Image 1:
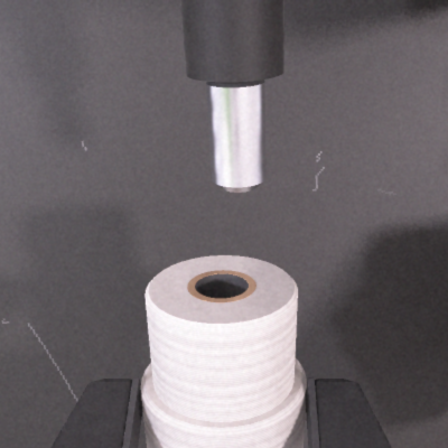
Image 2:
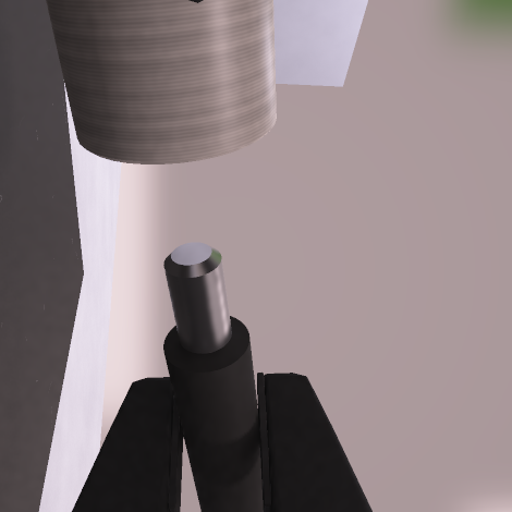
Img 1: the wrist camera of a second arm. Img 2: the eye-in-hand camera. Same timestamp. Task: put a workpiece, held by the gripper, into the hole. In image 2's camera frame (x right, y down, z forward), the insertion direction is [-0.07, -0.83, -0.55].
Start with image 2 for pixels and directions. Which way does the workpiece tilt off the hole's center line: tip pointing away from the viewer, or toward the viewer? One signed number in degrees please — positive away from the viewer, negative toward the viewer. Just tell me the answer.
-1
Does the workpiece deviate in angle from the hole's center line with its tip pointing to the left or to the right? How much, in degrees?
left, 2 degrees
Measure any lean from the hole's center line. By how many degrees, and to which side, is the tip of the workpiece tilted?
2° to the left
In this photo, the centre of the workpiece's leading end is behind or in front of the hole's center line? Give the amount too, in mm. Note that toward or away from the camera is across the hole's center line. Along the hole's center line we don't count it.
in front, 2.0 mm
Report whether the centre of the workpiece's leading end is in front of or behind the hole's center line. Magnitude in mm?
in front, 2.0 mm
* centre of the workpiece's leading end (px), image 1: [239, 185]
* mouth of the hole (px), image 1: [221, 285]
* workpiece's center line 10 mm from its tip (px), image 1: [235, 83]
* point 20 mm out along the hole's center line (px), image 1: [217, 98]
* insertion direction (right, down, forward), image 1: [0.00, 0.89, 0.45]
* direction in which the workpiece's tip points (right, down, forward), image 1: [0.03, 0.87, 0.49]
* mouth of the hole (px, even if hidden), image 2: [177, 127]
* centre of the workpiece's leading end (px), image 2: [191, 253]
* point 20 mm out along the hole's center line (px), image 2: [200, 313]
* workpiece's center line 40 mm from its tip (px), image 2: [234, 502]
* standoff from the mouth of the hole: 11.4 mm
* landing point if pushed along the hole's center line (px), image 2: [176, 135]
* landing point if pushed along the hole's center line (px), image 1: [240, 285]
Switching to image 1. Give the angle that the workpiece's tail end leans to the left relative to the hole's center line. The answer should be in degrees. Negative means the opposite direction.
2
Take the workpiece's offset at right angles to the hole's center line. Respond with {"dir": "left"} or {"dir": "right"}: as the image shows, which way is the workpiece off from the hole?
{"dir": "right"}
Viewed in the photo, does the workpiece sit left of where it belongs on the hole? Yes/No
No
